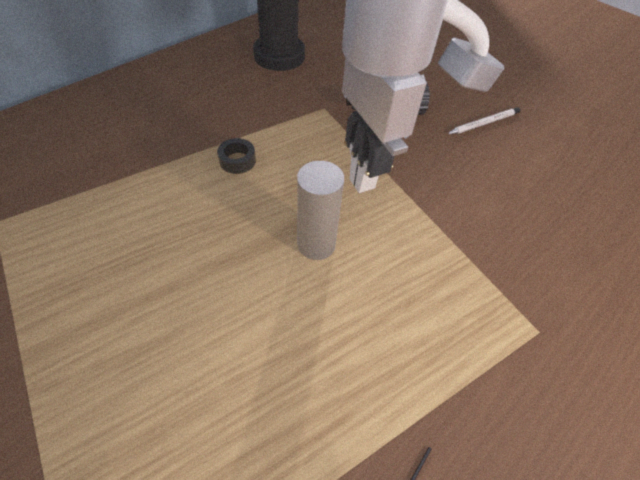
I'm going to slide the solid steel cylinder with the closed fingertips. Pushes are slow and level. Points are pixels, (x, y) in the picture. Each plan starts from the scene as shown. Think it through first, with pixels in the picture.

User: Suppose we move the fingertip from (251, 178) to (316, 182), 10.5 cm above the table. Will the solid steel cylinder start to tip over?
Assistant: Center of mass: (318, 214)
The push is 10.5 cm up, and the edge of the base is 2.2 cm past the center of mass.
Tipping takes table friction over about 0.2, and most tables have more.
Answer: Yes.

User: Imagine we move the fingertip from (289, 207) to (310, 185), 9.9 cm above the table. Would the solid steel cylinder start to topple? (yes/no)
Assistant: Center of mass: (318, 214)
The push is 9.9 cm up, and the edge of the base is 2.2 cm past the center of mass.
Tipping takes table friction over about 0.2, and most tables have more.
Answer: yes
